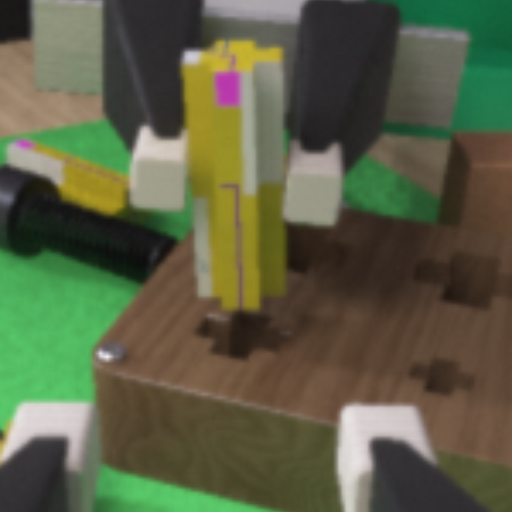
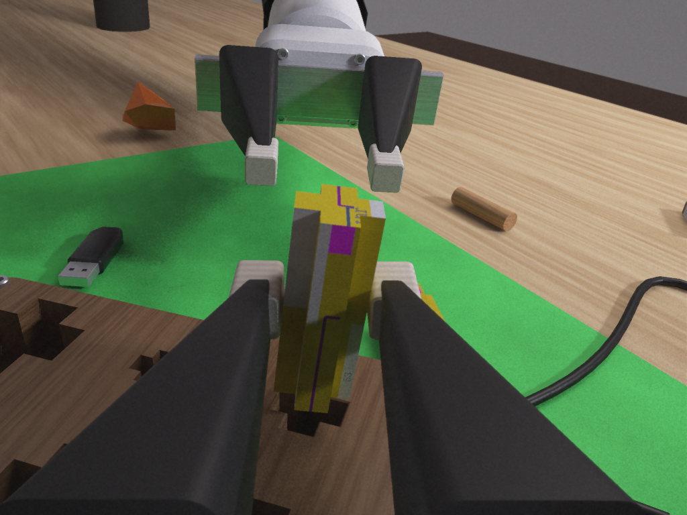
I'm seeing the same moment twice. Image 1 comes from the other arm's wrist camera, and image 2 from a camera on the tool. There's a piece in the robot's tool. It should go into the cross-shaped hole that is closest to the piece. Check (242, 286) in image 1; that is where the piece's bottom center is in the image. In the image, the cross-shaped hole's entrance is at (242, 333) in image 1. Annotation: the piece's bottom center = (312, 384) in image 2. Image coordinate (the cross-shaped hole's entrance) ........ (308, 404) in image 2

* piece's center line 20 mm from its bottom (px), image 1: (238, 201)
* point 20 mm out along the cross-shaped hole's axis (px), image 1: (246, 252)
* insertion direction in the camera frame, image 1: [-0.04, 0.81, 0.59]
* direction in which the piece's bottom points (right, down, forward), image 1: [0.04, 0.81, 0.58]
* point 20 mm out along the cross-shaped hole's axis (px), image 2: (311, 344)
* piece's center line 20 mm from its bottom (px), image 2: (322, 319)
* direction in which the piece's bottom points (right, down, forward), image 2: [-0.14, 0.85, 0.50]
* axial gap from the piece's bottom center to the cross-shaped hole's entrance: 10.0 mm
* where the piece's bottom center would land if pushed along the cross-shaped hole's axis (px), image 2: (310, 413)
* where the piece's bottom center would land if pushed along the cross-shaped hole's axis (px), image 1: (240, 325)

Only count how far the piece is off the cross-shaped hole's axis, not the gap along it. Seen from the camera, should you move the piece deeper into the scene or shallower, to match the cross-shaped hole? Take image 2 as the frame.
Deeper

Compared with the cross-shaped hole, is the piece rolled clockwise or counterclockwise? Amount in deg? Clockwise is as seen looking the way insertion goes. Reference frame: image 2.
counterclockwise, 16°

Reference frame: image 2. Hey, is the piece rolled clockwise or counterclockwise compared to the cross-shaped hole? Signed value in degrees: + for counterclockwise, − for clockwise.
16

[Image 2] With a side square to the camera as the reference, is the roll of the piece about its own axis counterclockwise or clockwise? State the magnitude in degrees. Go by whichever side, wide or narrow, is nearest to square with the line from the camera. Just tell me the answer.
counterclockwise, 5°

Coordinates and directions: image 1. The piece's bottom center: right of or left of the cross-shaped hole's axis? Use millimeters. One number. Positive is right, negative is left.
-0.5

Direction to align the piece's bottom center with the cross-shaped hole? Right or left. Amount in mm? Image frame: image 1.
right, 0.5 mm

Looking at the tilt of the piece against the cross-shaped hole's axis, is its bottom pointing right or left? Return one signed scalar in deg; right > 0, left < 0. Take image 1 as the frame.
4

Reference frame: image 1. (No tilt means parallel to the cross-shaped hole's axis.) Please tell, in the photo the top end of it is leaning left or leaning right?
left
